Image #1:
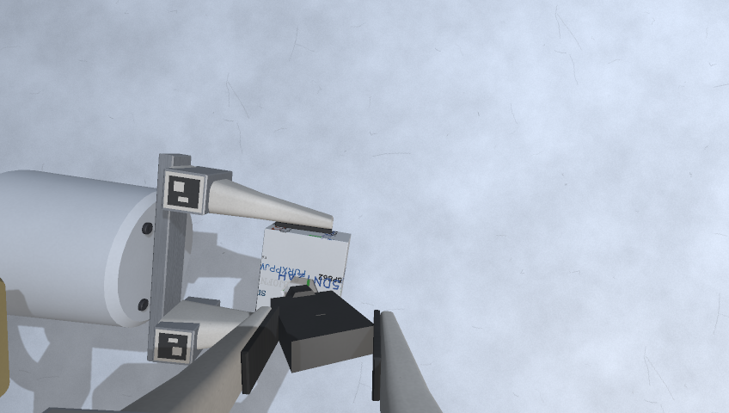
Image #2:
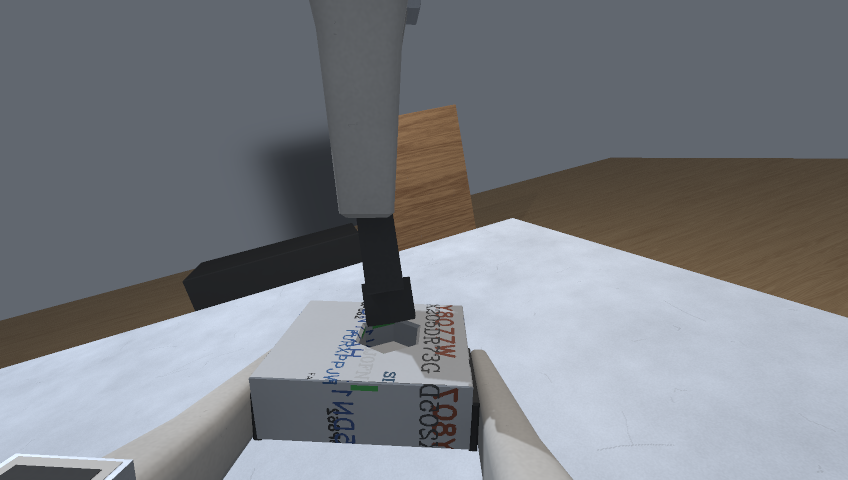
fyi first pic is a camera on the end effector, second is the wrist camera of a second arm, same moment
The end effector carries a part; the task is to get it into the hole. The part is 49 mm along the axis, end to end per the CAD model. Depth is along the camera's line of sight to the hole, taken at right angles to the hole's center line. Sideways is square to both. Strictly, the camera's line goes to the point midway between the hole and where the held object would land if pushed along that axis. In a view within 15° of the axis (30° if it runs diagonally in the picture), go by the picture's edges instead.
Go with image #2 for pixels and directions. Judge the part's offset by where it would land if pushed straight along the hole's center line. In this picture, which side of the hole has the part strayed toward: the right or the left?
It has strayed toward the right.
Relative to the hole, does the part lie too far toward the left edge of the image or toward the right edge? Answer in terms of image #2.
It lies too far toward the right edge.
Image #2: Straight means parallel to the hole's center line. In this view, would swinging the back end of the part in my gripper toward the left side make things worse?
Yes
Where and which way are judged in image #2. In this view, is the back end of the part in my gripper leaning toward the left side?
Yes
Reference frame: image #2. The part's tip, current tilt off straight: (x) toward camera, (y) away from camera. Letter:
x
